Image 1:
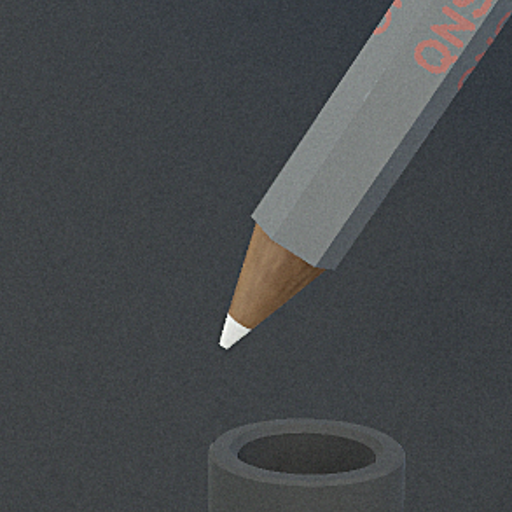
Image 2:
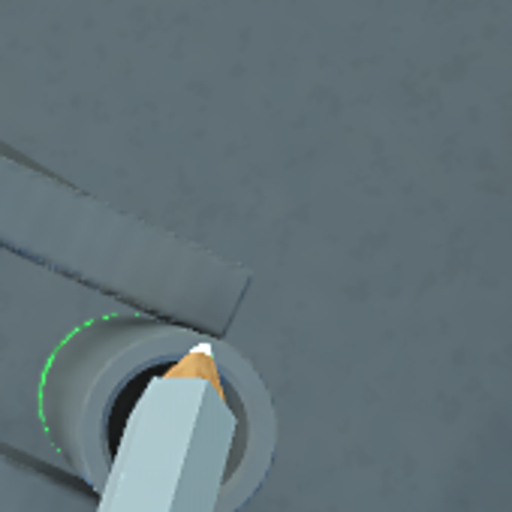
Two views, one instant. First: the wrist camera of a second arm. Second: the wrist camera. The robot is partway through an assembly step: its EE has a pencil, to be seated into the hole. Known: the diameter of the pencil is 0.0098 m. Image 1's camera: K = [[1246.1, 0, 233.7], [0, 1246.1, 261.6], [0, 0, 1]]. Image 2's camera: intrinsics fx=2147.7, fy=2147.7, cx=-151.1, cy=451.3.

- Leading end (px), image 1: (223, 345)
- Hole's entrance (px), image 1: (306, 447)
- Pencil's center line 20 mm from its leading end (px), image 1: (335, 180)
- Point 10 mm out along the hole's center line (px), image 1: (307, 354)
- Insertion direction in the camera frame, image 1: [0.00, 0.98, 0.18]
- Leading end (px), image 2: (204, 347)
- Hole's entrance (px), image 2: (179, 432)
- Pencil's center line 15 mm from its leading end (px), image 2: (178, 432)
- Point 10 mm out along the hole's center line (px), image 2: (195, 442)
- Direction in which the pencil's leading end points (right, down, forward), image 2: [0.28, -0.55, 0.79]
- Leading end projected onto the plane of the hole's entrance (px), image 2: (184, 340)
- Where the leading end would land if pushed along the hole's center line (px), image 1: (223, 458)
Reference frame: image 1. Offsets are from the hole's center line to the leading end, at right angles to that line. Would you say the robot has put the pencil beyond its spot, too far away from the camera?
No
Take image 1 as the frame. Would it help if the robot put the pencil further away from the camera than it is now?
Yes
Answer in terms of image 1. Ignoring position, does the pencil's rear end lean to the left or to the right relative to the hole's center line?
Right
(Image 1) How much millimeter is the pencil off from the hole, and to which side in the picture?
8.6 mm to the left
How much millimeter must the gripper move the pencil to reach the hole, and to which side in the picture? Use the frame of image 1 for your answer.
8.6 mm to the right
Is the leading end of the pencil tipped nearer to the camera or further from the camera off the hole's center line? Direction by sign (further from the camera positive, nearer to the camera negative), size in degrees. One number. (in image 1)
+3.8
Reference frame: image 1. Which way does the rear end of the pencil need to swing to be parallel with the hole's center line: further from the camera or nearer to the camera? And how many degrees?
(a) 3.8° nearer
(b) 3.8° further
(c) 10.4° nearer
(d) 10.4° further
b
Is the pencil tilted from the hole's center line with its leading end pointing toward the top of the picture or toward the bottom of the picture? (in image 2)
Up
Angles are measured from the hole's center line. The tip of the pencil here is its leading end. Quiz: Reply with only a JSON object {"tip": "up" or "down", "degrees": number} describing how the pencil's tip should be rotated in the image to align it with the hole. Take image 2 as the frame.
{"tip": "down", "degrees": 27.5}
